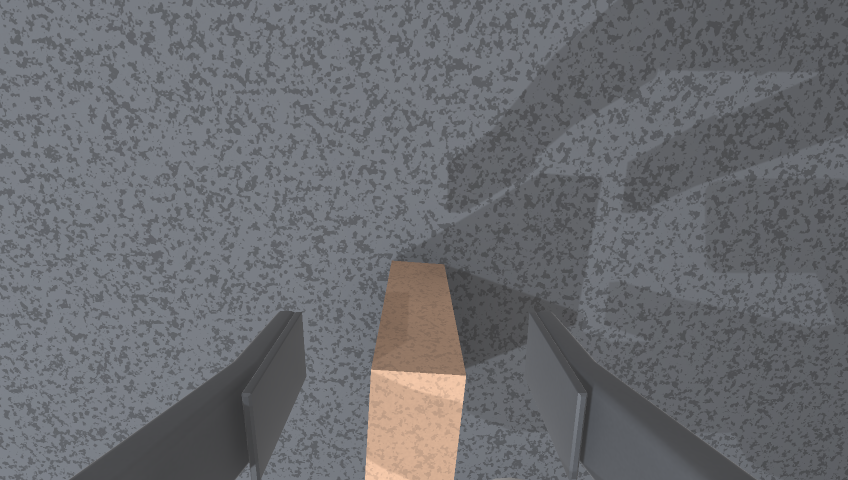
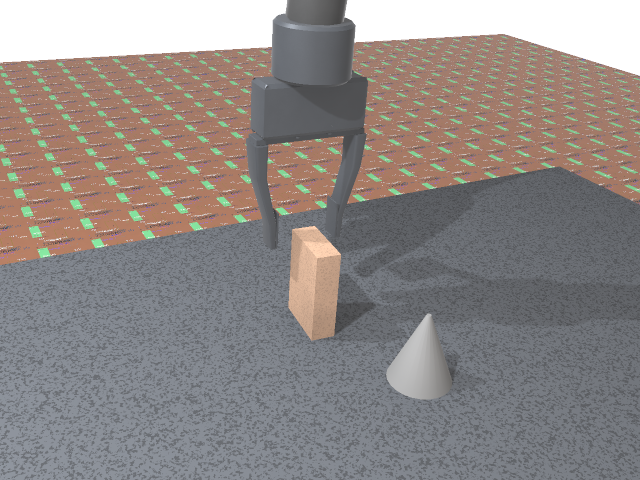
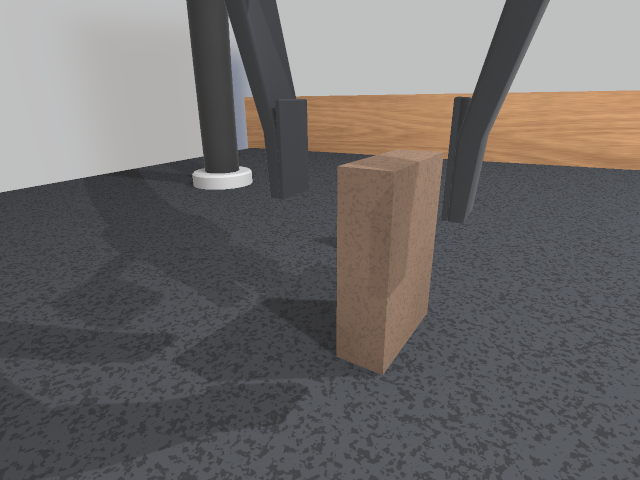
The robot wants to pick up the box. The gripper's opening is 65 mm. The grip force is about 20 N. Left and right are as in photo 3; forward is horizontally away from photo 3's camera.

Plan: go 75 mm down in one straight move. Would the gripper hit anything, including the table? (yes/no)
no
